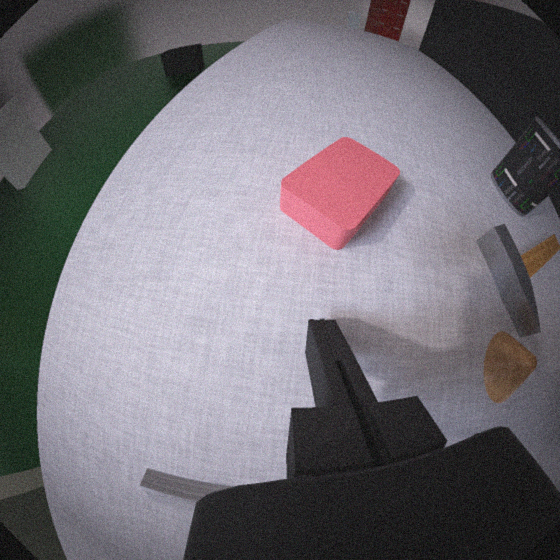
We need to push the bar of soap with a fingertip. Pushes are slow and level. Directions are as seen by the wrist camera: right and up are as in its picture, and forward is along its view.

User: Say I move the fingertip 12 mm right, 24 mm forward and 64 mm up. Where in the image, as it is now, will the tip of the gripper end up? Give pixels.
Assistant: (332, 219)

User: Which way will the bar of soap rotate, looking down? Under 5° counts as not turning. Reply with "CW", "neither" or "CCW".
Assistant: neither
